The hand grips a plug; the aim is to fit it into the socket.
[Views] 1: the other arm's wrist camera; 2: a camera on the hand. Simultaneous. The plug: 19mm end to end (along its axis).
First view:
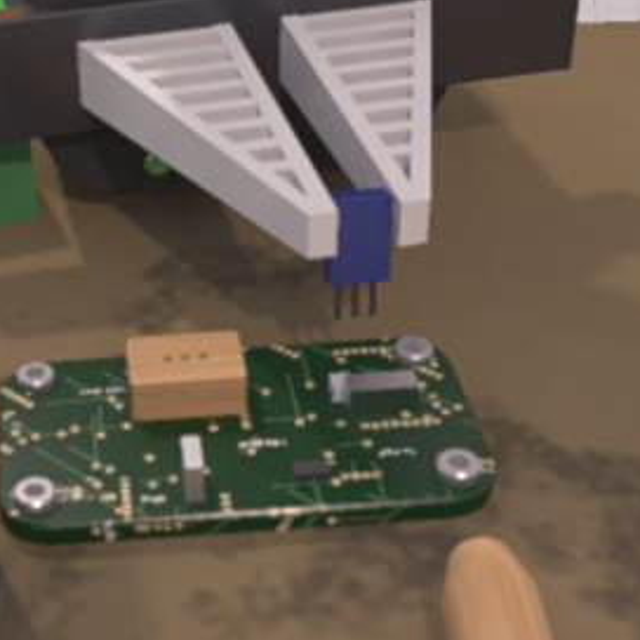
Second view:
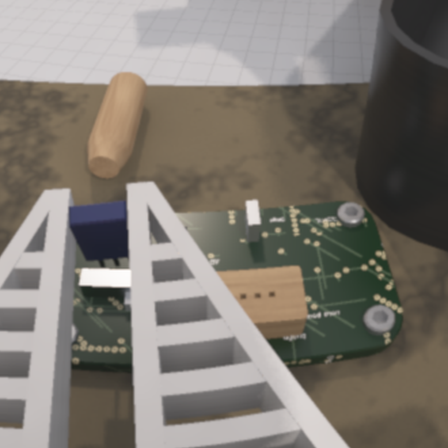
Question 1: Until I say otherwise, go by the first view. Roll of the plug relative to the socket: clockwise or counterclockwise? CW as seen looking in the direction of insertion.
Counterclockwise

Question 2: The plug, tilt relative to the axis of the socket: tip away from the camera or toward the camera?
Toward
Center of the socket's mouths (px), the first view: (184, 357)
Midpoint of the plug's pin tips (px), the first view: (354, 317)
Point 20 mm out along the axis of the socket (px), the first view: (181, 241)
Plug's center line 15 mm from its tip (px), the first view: (358, 218)
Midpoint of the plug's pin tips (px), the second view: (117, 264)
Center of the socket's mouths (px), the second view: (257, 295)
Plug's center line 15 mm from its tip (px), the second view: (101, 224)
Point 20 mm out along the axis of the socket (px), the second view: (265, 227)
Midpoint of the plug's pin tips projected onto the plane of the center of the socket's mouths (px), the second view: (122, 285)
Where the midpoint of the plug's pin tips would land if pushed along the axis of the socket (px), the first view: (352, 356)
